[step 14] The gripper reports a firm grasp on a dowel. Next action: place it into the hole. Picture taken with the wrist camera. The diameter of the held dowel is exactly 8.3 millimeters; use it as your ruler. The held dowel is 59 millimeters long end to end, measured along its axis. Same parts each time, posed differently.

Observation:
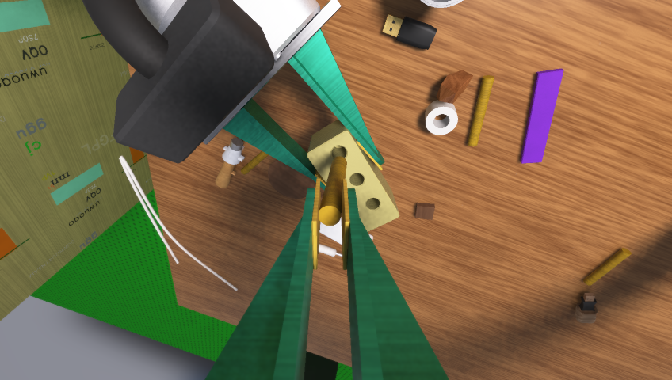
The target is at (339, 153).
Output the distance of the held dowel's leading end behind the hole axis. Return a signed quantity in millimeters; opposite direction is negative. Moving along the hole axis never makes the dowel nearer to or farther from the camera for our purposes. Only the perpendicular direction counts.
-2.5
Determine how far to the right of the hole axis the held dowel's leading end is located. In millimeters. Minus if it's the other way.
+0.2
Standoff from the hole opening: 20.2 mm

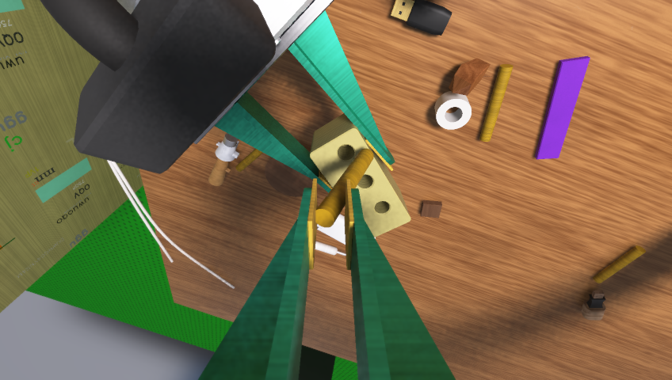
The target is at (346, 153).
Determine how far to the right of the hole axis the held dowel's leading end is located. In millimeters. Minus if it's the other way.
+10.7
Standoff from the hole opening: 5.9 mm

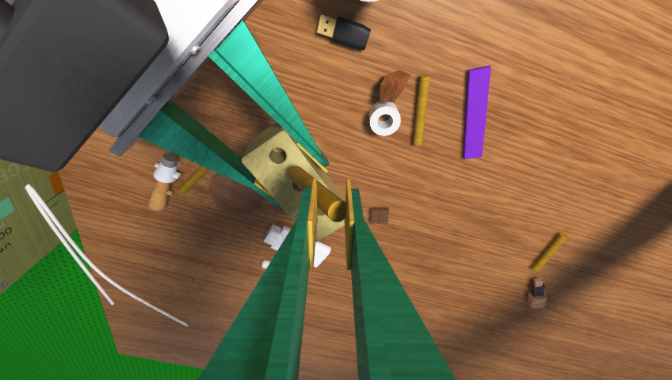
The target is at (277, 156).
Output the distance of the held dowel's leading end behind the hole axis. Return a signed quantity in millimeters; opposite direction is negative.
+5.4
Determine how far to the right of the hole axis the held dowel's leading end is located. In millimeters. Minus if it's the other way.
+9.9
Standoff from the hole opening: 10.7 mm

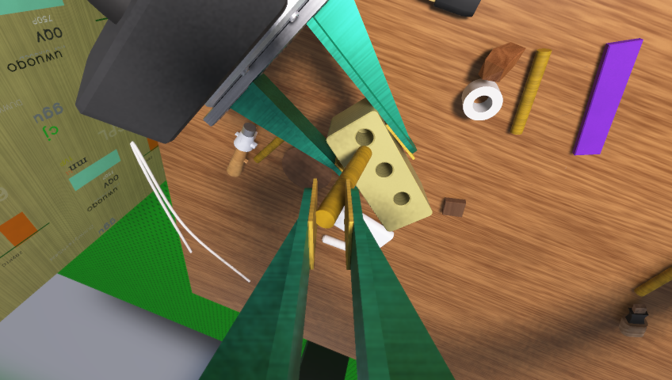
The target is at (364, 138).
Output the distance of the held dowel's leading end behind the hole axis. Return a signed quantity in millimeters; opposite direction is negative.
+7.8
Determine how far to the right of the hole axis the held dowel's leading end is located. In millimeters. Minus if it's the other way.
-0.5
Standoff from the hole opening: 1.3 mm

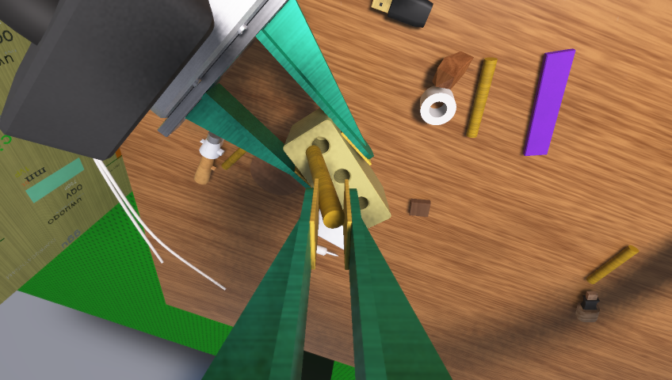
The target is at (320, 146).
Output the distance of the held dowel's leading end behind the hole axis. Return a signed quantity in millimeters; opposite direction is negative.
+3.8
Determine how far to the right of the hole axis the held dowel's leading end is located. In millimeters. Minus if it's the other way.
-3.4
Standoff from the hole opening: 1.0 mm

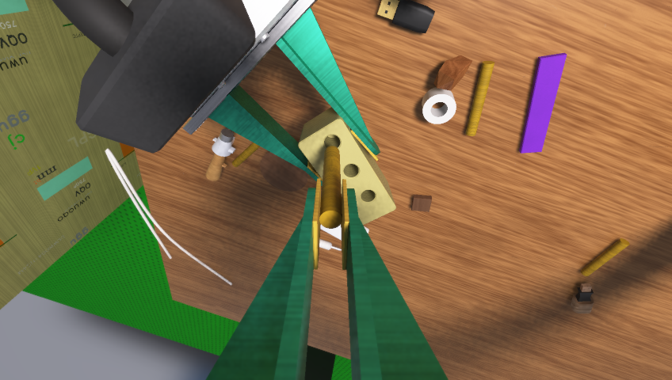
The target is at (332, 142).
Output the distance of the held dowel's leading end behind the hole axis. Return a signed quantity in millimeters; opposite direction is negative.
0.0
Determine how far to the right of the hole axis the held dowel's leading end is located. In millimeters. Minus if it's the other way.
0.0
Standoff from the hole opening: 14.3 mm

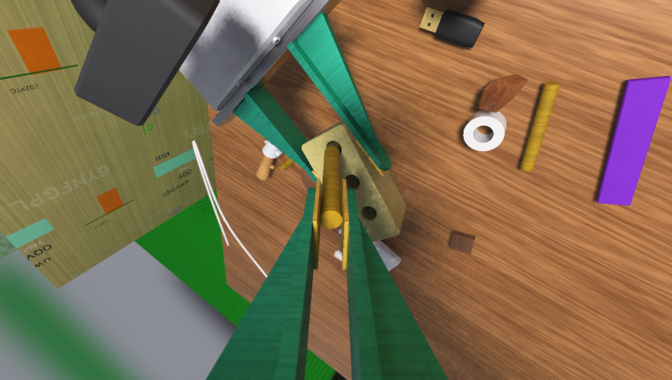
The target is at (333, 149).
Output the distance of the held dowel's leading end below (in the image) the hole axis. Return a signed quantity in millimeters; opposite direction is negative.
-0.4
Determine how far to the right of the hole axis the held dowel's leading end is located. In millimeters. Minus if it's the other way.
+1.8
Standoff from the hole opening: 7.0 mm

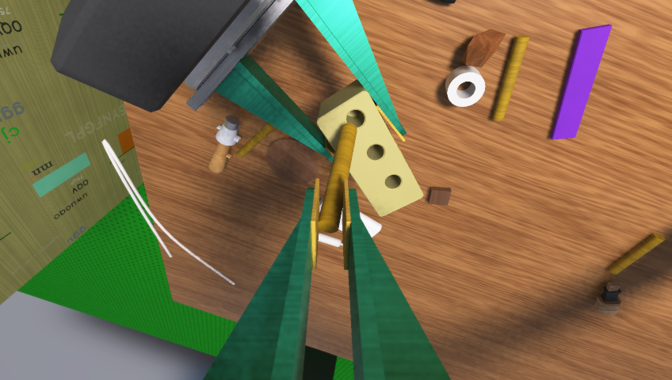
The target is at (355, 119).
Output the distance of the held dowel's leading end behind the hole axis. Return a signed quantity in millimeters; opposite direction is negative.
+3.0
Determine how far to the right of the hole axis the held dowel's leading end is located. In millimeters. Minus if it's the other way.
-4.2
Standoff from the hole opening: 5.2 mm
